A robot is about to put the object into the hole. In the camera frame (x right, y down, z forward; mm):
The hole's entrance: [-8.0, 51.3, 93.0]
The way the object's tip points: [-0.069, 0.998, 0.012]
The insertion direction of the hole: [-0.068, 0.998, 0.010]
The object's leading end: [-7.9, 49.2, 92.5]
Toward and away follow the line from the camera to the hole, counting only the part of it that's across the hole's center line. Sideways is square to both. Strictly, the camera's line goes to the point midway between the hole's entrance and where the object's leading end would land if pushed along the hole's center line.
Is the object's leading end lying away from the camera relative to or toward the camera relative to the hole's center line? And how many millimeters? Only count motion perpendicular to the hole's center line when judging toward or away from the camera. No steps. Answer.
Toward, 0.4 mm
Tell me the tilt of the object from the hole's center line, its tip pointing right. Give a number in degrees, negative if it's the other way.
0
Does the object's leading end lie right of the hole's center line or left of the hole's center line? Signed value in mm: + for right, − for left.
0.0
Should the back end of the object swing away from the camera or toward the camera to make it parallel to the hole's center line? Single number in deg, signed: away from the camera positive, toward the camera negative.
0
